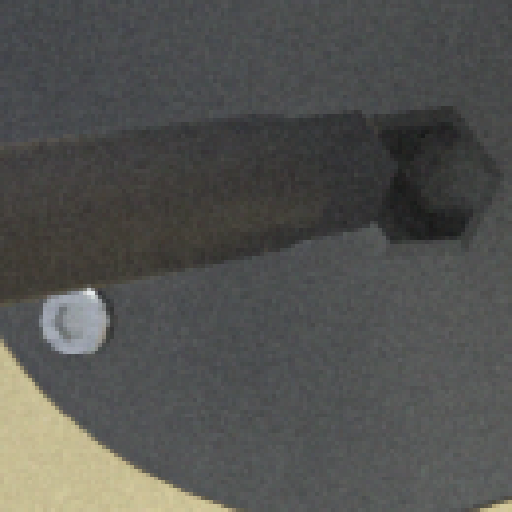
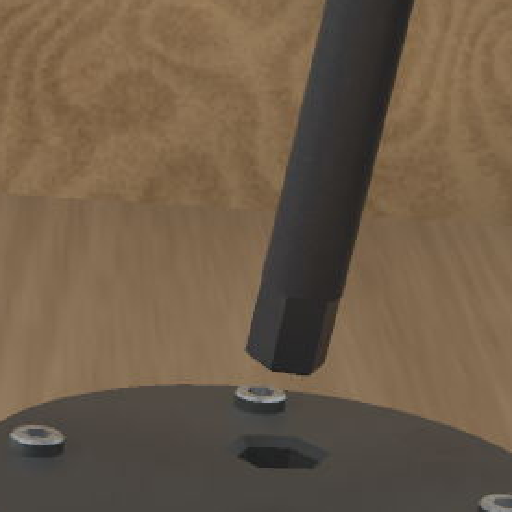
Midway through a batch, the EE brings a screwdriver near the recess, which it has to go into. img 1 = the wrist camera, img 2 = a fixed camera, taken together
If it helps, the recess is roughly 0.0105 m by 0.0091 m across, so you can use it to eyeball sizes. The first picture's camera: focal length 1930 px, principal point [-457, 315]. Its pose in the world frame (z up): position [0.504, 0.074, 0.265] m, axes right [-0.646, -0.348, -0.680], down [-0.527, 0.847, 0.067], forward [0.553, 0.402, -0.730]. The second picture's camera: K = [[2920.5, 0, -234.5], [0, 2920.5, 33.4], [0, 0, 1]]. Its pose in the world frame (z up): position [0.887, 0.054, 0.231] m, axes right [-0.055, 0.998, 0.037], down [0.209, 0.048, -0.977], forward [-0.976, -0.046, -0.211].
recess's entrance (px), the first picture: [415, 183]
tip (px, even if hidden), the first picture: [337, 171]
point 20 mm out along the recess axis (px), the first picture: [315, 189]
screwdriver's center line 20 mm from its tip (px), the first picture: [181, 196]
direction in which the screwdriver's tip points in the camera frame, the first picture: [0.78, -0.13, 0.62]
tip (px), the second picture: [283, 361]
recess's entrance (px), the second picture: [277, 451]
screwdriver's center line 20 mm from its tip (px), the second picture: [320, 207]
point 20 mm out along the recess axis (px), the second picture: [289, 294]
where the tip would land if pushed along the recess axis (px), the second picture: [276, 456]
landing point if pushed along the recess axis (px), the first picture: [396, 169]
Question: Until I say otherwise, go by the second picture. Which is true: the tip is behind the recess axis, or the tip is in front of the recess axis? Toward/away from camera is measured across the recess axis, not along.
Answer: in front
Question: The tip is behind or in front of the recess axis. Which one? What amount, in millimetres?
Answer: 1.8 mm in front
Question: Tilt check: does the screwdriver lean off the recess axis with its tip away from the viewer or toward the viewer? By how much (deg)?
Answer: 4 degrees away
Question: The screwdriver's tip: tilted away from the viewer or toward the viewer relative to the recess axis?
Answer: away
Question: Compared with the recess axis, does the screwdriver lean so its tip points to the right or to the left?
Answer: left
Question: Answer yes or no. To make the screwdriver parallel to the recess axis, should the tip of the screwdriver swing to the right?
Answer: yes
